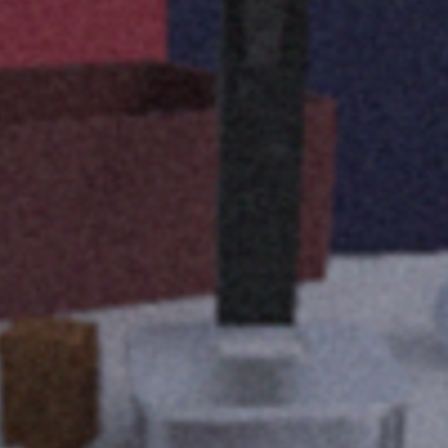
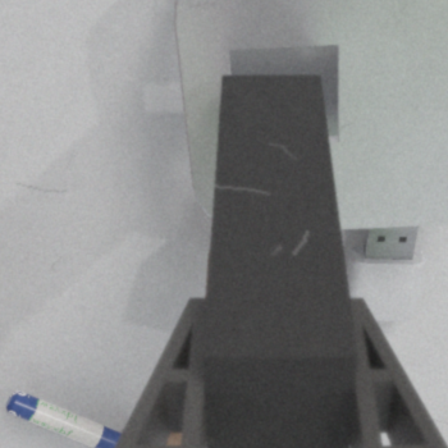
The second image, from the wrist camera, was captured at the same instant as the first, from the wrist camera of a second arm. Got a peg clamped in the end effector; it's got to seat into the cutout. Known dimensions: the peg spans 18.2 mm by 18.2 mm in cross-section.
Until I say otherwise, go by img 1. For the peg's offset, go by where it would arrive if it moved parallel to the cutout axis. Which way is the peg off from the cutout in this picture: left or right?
left
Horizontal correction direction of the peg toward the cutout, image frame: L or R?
R
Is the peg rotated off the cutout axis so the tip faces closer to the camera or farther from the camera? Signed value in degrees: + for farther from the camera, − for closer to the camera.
0
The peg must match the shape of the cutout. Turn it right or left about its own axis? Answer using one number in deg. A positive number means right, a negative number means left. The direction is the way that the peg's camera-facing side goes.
3
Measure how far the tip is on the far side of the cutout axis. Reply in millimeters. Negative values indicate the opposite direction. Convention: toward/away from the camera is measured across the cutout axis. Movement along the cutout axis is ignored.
3
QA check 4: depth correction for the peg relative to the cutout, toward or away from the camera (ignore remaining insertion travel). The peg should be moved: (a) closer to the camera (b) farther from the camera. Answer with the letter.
a
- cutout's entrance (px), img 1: x=261, y=343
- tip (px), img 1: x=254, y=316
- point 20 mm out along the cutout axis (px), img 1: x=264, y=257
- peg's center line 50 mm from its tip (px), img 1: x=260, y=92
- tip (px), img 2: x=270, y=119
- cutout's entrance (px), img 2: x=285, y=97
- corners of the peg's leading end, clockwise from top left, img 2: x=221, y=74, x=320, y=74, x=316, y=160, x=224, y=160
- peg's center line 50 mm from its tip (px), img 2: x=275, y=282
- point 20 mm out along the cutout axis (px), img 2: x=288, y=149
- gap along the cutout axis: 6 mm
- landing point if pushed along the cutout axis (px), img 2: x=270, y=105
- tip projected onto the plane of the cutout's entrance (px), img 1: x=253, y=339
